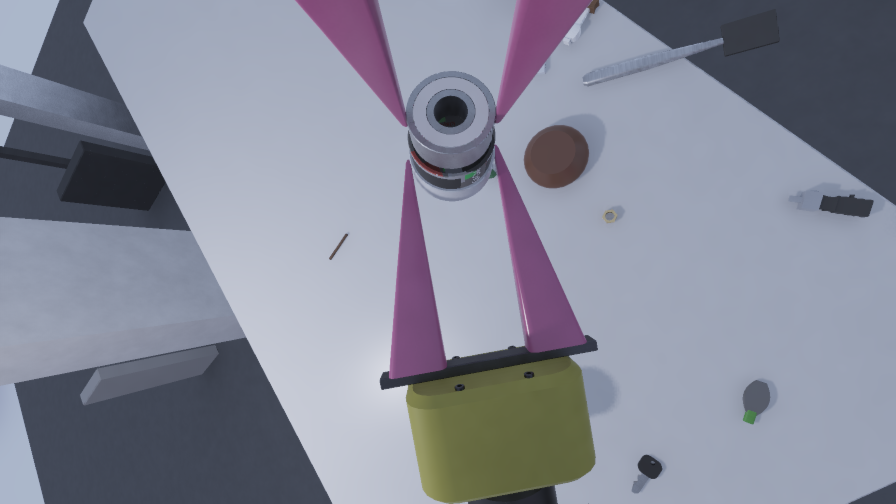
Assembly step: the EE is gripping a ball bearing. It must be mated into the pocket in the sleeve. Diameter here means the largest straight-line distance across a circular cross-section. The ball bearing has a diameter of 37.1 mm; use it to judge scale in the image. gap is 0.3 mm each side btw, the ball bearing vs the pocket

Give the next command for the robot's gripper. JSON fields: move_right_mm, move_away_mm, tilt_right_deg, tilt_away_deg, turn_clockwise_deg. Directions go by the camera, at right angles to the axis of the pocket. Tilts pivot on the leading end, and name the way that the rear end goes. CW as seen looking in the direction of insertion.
{"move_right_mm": 0.0, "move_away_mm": 0.0, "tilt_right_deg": 0, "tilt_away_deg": 0, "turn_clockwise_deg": 0}
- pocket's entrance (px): (451, 135)
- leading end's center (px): (451, 129)
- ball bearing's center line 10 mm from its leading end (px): (450, 117)
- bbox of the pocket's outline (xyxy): [411, 98, 491, 173]
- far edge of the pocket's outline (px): (450, 98)
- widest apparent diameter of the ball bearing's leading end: 82 px
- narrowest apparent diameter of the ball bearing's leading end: 76 px
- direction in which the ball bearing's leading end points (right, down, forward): [0.02, 0.16, 0.99]
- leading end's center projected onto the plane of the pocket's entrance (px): (451, 135)
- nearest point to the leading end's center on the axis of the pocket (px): (451, 129)
